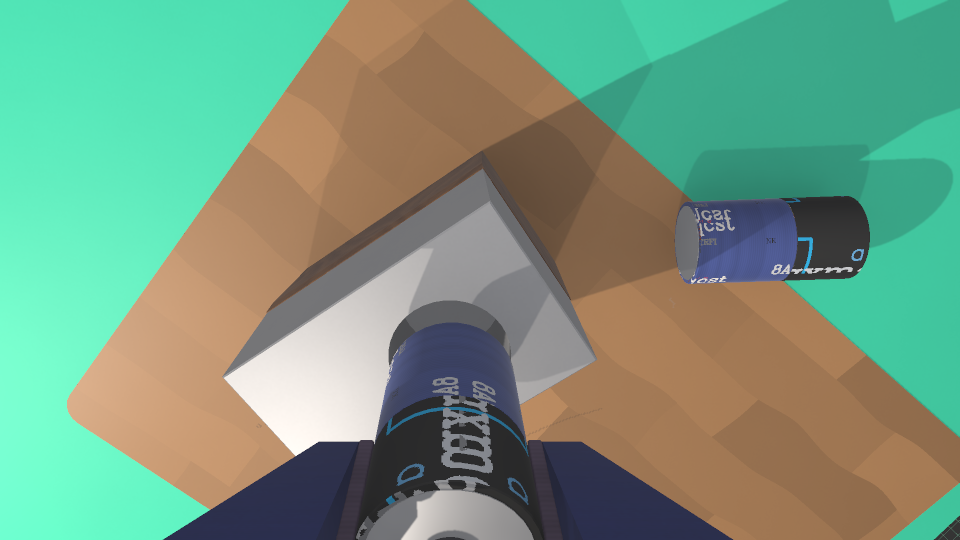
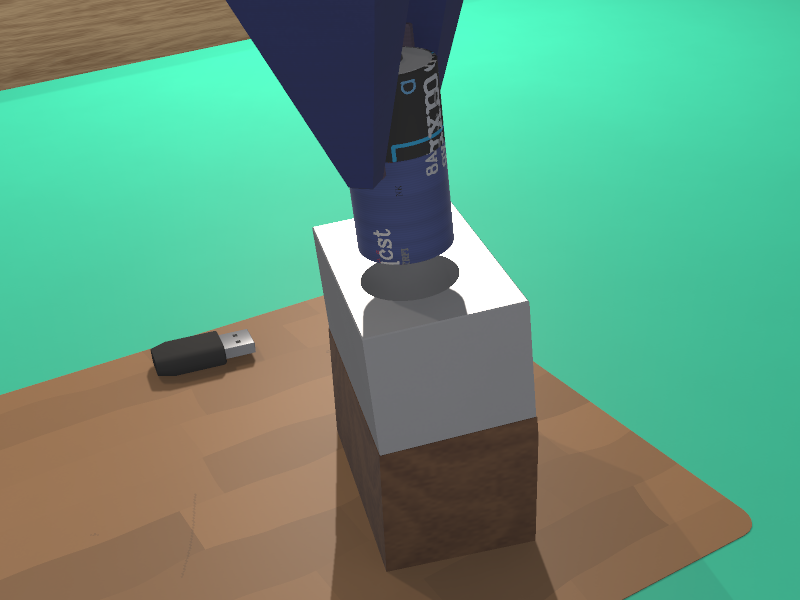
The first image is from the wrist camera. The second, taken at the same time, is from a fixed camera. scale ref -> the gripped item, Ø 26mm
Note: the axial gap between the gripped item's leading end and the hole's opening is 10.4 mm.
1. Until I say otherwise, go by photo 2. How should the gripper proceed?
It's lined up and straight, so guide it straight in.
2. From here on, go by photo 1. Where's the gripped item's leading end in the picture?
(451, 379)
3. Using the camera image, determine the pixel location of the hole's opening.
(449, 357)
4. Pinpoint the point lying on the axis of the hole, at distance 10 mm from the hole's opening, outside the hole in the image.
(449, 379)
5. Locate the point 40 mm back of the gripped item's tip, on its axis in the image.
(450, 511)
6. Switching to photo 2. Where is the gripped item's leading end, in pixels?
(406, 243)
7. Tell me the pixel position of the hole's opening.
(409, 276)
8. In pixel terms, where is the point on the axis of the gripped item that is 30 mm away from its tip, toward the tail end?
(393, 138)
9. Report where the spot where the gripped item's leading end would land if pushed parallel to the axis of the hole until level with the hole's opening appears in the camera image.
(410, 276)
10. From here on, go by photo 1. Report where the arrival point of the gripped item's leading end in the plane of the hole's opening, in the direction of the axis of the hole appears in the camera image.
(451, 356)
